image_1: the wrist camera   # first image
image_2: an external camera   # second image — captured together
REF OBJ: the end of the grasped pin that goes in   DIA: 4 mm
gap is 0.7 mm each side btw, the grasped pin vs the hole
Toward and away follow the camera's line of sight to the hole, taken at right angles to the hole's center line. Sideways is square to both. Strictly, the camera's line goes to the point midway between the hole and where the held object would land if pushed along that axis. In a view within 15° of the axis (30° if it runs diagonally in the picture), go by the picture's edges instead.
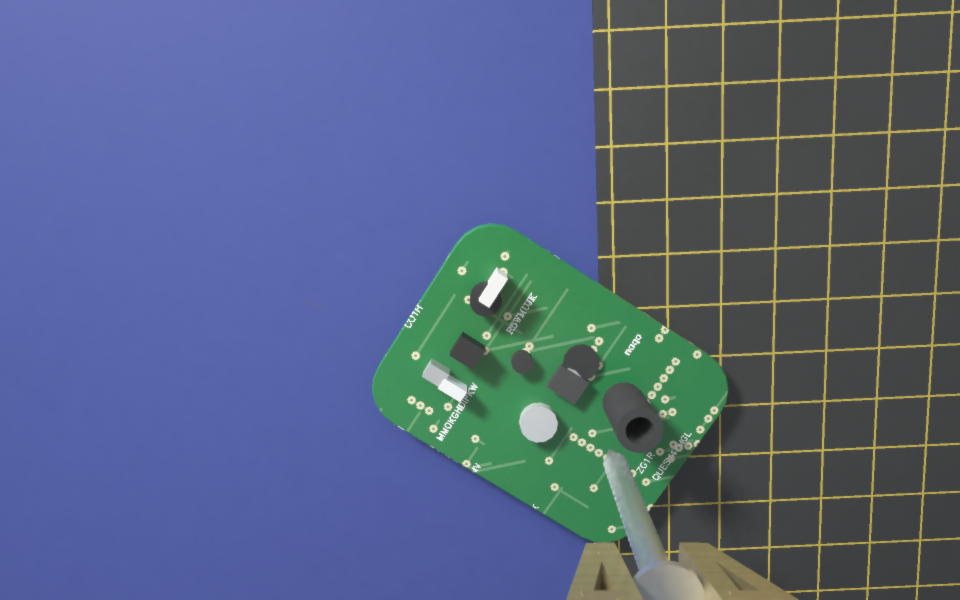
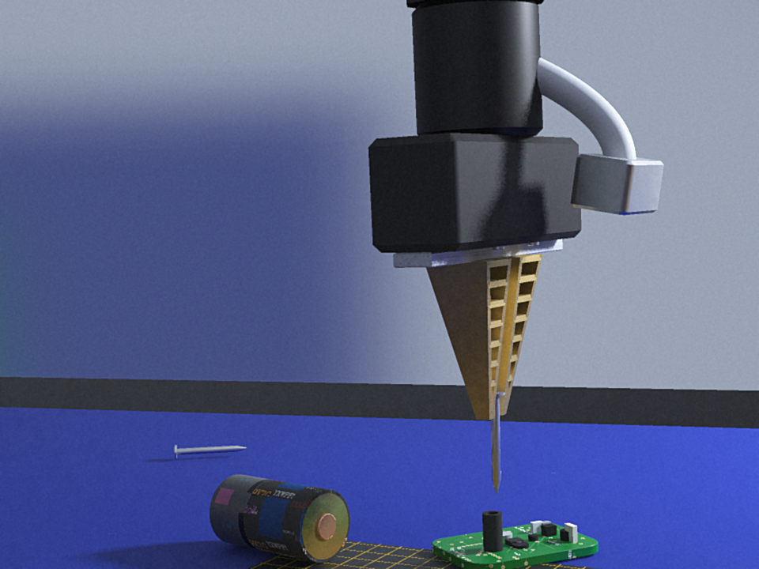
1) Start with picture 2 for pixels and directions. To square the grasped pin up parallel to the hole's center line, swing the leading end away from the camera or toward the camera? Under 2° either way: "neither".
neither

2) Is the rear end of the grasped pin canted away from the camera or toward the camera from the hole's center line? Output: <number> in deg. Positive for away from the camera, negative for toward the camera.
1.1

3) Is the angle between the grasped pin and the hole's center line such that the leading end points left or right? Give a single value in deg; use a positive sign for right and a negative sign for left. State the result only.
-0.9

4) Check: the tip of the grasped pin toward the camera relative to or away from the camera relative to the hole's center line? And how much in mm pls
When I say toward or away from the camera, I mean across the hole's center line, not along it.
6 mm away

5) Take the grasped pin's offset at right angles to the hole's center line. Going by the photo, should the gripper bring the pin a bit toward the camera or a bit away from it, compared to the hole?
A bit toward the camera, 6 mm.
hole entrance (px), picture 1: [639, 430]
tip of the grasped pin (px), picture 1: [610, 450]
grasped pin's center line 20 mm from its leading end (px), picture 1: [629, 500]
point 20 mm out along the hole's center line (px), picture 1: [665, 475]
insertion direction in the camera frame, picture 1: [0.00, -0.18, 0.98]
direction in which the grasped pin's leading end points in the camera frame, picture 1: [0.02, -0.17, 0.98]
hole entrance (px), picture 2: [492, 513]
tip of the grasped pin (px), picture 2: [496, 493]
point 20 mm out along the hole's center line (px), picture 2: [490, 468]
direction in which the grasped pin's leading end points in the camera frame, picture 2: [0.02, 1.00, 0.05]
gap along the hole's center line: 7 mm
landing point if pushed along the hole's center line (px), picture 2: [497, 509]
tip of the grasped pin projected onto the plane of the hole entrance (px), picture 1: [603, 435]
